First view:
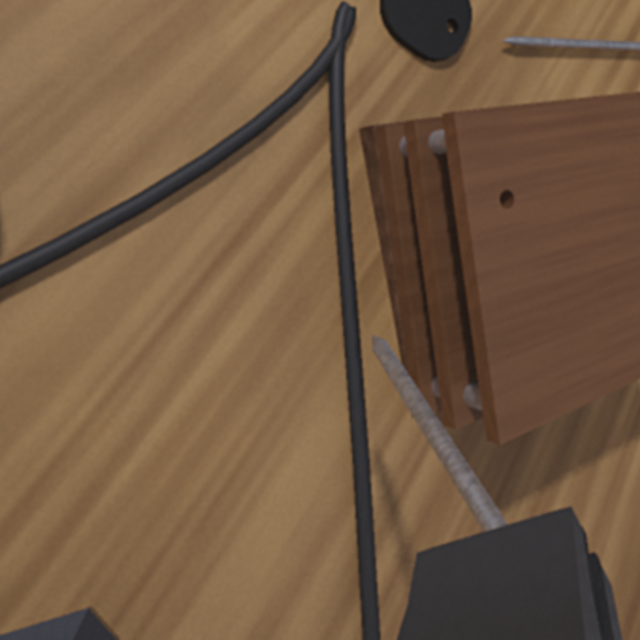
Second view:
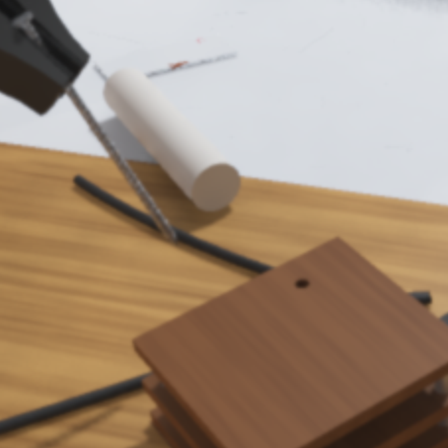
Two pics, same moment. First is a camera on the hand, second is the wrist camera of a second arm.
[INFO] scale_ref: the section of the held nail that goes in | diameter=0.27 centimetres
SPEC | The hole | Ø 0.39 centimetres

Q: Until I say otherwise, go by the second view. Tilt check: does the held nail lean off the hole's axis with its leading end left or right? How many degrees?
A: 21° right
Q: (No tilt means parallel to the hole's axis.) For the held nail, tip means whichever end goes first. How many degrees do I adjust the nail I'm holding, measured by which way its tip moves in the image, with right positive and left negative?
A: -21°
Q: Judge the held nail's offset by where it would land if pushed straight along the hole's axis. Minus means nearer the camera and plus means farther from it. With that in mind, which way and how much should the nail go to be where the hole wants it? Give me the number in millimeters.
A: -23.7 mm
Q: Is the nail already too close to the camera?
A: No
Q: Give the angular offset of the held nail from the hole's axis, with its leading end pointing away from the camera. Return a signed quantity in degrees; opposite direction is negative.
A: -7
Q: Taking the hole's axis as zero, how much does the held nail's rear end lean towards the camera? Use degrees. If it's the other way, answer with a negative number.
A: -7
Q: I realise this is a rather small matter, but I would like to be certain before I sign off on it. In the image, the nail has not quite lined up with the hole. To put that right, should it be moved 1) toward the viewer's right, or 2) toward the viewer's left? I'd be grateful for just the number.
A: 1
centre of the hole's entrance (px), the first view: (507, 199)
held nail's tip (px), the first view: (373, 336)
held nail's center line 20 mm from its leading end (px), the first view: (411, 395)
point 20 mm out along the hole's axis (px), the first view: (576, 196)
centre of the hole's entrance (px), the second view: (302, 283)
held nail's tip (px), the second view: (177, 245)
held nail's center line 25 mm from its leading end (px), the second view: (130, 177)
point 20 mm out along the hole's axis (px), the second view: (294, 224)
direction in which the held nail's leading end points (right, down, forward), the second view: [0.45, 0.74, 0.51]
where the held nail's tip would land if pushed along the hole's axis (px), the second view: (178, 248)
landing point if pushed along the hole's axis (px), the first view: (369, 335)
